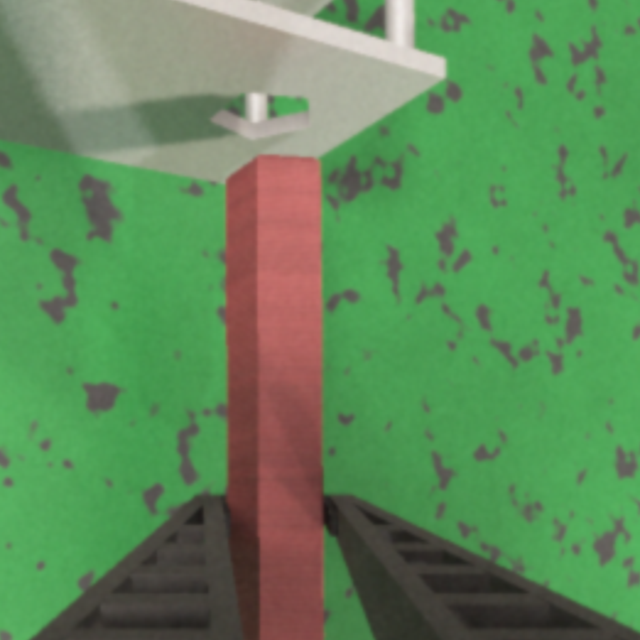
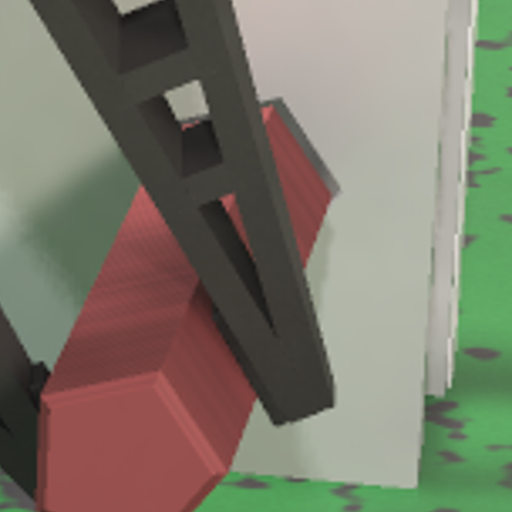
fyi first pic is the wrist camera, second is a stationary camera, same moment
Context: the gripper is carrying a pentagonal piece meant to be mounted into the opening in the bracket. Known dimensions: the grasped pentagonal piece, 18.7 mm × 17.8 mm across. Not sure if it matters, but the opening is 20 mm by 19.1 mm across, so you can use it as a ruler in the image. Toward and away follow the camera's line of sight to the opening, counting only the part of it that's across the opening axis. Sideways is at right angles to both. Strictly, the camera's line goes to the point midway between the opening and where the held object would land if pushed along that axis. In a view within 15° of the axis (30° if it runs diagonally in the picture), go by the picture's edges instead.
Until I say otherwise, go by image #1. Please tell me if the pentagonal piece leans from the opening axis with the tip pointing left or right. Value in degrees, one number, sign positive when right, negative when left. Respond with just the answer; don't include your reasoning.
0
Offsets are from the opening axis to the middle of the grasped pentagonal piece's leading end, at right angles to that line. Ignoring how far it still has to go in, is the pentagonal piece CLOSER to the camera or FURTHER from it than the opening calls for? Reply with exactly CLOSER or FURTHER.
CLOSER
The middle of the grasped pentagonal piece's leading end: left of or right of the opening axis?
right
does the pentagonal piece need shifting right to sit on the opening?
no
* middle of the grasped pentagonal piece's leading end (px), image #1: [277, 170]
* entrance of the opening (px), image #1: [264, 116]
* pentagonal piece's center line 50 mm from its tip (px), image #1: [279, 436]
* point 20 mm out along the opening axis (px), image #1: [264, 220]
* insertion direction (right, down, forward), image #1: [0.00, -1.00, 0.02]
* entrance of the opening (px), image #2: [246, 183]
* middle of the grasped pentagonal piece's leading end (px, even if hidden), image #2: [241, 184]
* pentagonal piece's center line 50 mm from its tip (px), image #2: [177, 333]
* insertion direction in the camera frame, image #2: [0.15, -0.28, 0.95]
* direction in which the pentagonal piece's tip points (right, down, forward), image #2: [0.15, -0.28, 0.95]
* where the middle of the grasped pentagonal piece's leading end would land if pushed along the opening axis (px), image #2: [254, 153]
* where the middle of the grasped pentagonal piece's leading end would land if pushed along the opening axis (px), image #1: [277, 109]
